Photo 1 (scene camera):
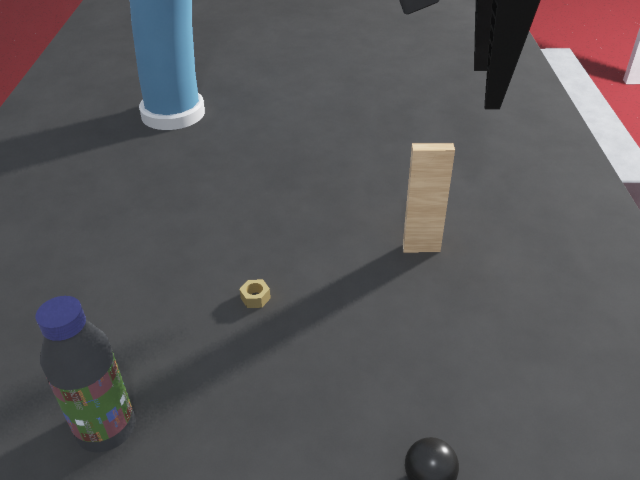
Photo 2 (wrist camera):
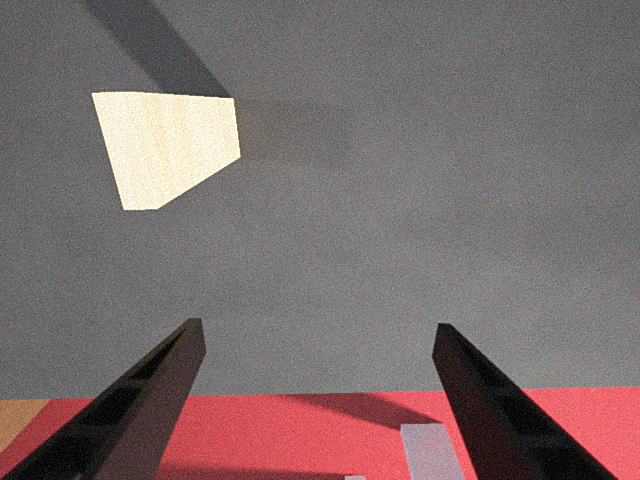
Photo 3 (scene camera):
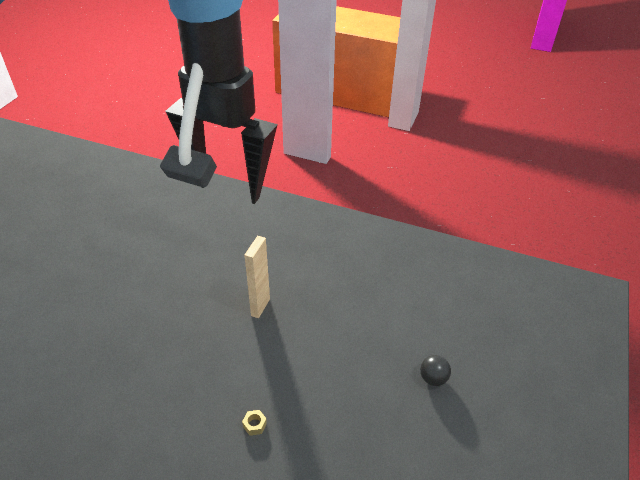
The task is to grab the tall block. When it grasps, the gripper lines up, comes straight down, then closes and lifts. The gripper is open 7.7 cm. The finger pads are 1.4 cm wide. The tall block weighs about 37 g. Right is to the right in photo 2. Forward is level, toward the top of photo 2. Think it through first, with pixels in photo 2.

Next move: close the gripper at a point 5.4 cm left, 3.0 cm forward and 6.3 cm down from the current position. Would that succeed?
Open fingertips: [129, 196] and [289, 199]
Their height above the table: 9.2 cm
Way in: clear.
The fingers overlap it by 3.7 cm from their tips.
Width at the pads: 1.5 cm
Once gripped, the pads press on it head-on.
Weight: about 37 g
Center of mass: [195, 137], 1.9 cm horizontally from the middle of where it's gripped
The pads can hold that.
Answer: Yes.
